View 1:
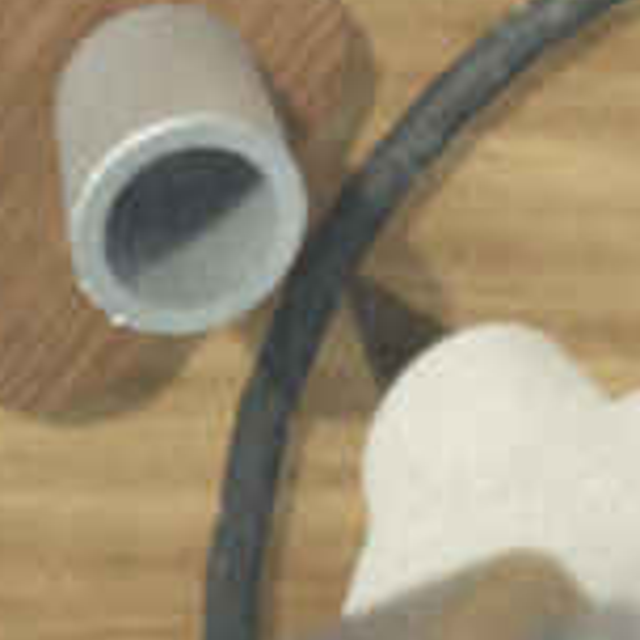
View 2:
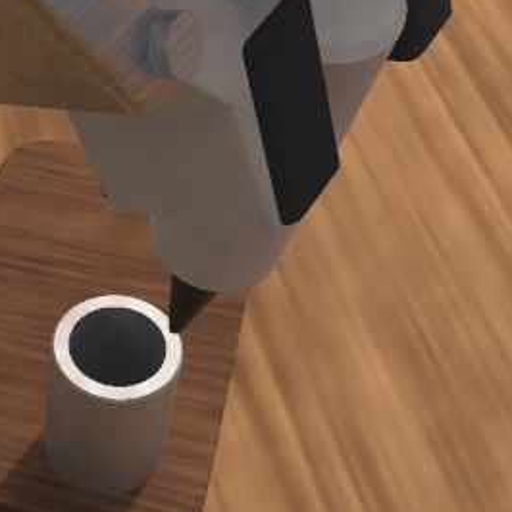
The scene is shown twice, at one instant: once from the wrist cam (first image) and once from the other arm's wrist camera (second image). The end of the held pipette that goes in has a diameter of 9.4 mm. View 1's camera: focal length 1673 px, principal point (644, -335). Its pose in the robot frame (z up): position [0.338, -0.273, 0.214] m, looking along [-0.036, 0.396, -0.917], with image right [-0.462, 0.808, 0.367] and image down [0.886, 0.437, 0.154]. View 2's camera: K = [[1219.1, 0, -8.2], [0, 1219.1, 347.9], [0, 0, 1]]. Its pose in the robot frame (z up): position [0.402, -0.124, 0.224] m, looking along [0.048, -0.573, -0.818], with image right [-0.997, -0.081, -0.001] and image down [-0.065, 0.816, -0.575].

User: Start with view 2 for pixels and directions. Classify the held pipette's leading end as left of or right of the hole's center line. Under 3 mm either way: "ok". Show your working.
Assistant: Leading end at (175, 328), hole at (117, 345)
Gap along the axis ≈ 16.0 mm
Pushed straight in, it lands at (161, 394)
Its miss has a component of 51.8 px right
Scale that way ≈ 7.01 px/mm
Offset = 51.8 / 7.01 = 7.4 mm
So: Right
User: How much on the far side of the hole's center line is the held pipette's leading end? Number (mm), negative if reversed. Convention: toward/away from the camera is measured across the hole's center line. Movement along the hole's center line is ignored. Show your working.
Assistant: View 2: leading end at (175, 328), hole at (117, 345)
View 1: leading end at (350, 280), hole at (192, 227)
Let g be the gap along the axis, d the offset away from view 2's camera, and s the offset to the right in view 2
s ≈ 7.4 mm
In view 2 it looks 3.4 mm out along the axis: 0.58 g + 0.81 d - 0.03 s = 3.4
In view 1 it looks 7.5 mm out along the axis: 0.46 g - 0.65 d - 0.6 s = 7.5
Solving: g = 16.0 mm, d = -7.0 mm
So: -7.0
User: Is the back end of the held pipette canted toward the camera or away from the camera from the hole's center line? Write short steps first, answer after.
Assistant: Leading end at (175, 328)
50 mm back along its center line: (282, 79)
If it were straight, that would be at (237, 26)
The difference has a component of 41.5 px toward the camera
At about 6.97 px/mm, that's 41.5 / 6.97 = 6.0 mm
Its back end leans asin(6.0 / 50) = 7° that way, so its leading end points away from the camera
So: Toward
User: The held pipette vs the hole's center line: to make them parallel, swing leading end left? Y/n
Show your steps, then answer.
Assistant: Leading end at (175, 328)
50 mm back along its center line: (282, 79)
If it were straight, that would be at (237, 26)
The difference has a component of 51.8 px right
At about 10.56 px/mm, that's 51.8 / 10.56 = 4.9 mm
Its back end leans asin(4.9 / 50) = 6° that way, so its leading end points left
So: No
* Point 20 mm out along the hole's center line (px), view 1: (224, 355)
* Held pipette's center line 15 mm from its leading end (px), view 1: (427, 377)
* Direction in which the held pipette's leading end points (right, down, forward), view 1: [-0.51, -0.14, 0.85]
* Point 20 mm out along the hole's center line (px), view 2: (129, 258)
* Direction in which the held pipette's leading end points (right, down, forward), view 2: [-0.07, 0.46, 0.89]
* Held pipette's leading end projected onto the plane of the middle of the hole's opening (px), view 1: (312, 188)
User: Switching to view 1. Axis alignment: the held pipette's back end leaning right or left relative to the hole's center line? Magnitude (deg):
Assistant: Right, 9 deg
